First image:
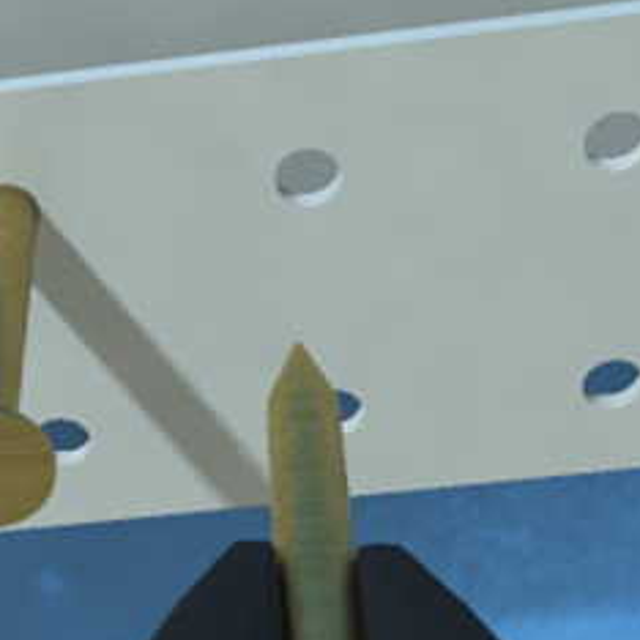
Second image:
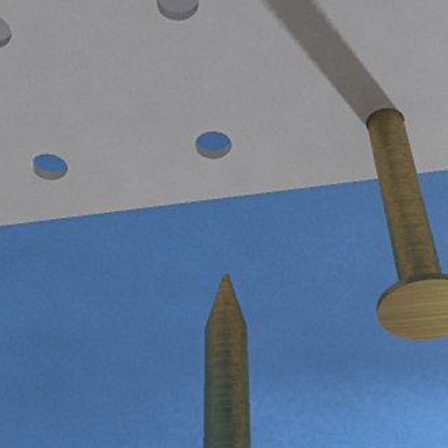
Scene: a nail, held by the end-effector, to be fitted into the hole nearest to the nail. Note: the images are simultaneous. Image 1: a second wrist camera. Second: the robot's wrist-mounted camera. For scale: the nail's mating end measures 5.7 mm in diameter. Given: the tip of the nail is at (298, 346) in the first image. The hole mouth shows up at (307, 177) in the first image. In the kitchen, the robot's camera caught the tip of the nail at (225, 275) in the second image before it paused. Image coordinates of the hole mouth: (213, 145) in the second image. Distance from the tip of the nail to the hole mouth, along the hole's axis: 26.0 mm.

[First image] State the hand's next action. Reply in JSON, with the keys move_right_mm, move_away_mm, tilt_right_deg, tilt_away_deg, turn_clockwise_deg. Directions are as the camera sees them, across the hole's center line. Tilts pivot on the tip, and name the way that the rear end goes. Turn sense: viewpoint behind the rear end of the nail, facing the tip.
{"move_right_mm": 1.8, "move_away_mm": 0.9, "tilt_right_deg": 0, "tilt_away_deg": 4, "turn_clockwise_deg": 0}
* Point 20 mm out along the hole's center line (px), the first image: (317, 309)
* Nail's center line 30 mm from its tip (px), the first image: (316, 586)
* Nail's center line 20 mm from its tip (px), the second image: (226, 411)
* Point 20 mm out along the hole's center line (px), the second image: (212, 239)
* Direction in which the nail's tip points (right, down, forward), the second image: [0.00, -0.71, 0.71]
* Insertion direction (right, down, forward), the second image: [0.00, -0.66, 0.75]
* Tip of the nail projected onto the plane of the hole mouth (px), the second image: (225, 148)
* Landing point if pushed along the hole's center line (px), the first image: (287, 170)
